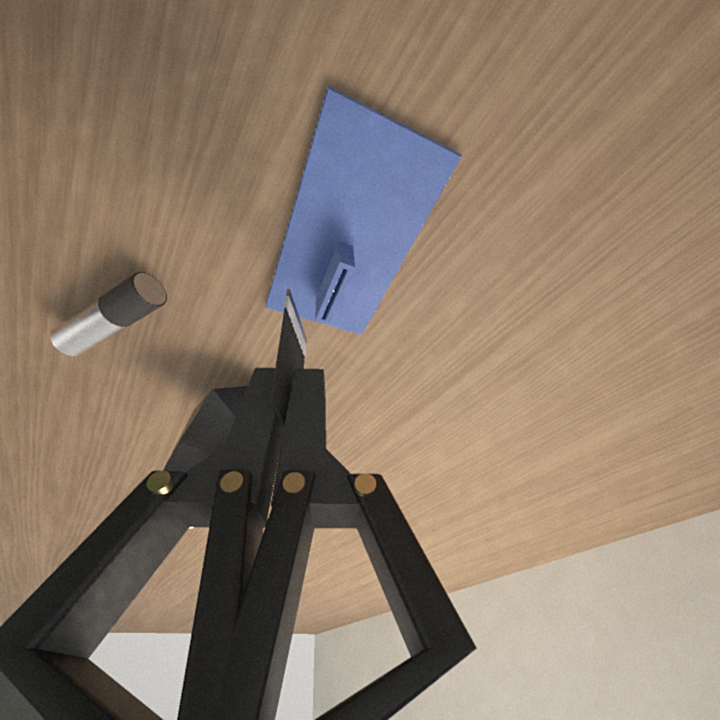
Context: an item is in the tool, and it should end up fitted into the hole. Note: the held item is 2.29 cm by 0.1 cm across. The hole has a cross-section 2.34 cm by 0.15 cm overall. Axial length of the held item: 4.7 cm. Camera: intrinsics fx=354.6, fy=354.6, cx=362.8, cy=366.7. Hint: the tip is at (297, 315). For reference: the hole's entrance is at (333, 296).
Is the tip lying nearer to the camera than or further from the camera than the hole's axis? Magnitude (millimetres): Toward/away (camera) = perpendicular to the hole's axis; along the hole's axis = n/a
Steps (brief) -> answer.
Tip at (297, 315), hole at (333, 296)
Gap along the axis ≈ 5.6 mm
Pushed straight in, it lands at (298, 305)
Its miss has a component of 12.0 px further from the camera
Scale that way ≈ 2.22 px/mm
Offset = 12.0 / 2.22 = 5.4 mm
So: 5.4 mm further
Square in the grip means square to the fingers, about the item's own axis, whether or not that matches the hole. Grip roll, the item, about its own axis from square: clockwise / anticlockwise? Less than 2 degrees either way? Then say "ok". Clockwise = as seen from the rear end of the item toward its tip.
Anticlockwise
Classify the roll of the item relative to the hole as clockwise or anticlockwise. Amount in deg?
31 degrees anticlockwise
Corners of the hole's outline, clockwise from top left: (343, 269), (347, 270), (325, 320), (321, 319)
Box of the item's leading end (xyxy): [286, 288, 306, 338]
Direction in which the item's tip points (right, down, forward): [-0.05, -0.74, 0.67]
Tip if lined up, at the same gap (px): (333, 305)
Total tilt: 1 degree
